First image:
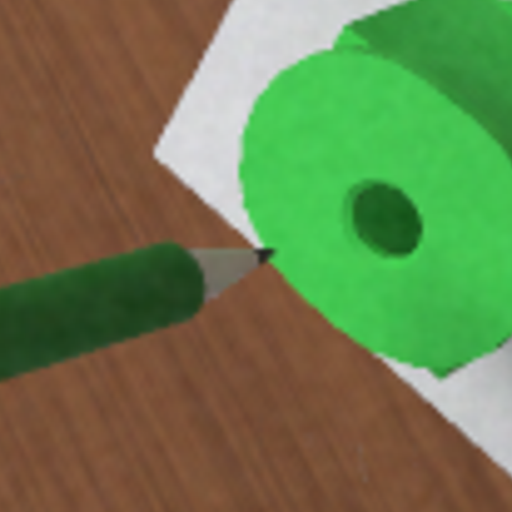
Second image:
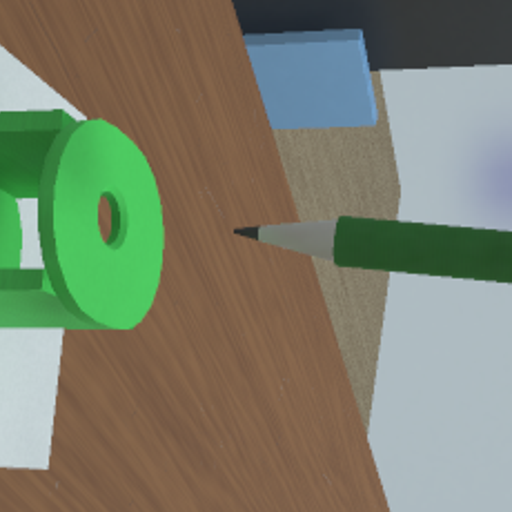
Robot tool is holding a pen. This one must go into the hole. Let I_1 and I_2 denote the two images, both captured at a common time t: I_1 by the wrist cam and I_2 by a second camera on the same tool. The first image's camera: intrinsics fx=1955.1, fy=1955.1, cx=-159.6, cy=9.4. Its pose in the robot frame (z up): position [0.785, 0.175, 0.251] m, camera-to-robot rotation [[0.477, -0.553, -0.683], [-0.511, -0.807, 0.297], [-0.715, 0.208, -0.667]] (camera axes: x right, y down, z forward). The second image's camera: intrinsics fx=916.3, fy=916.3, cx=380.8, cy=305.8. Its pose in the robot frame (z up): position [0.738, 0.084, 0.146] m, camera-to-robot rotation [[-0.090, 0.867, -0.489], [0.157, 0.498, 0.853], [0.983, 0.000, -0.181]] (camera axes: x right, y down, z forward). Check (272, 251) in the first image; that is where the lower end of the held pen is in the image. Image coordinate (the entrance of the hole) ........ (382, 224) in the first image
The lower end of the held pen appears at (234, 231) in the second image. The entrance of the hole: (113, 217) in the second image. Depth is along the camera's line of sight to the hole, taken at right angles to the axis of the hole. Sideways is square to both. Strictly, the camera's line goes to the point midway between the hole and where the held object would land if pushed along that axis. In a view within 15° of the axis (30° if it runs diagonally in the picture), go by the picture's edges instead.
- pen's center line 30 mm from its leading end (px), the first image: (69, 313)
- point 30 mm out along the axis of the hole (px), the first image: (209, 315)
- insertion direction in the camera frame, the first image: [0.72, -0.21, 0.67]
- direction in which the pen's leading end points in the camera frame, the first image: [0.73, -0.09, 0.68]
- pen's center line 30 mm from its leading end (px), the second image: (436, 250)
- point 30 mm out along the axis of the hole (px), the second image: (307, 214)
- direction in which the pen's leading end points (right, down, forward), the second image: [-0.99, -0.10, 0.13]
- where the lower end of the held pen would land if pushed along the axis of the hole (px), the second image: (118, 232)
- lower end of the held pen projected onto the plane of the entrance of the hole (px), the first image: (375, 199)

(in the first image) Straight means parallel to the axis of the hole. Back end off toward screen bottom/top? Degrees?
Toward screen top, 6°

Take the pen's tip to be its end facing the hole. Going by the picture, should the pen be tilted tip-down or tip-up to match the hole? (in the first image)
tip-up
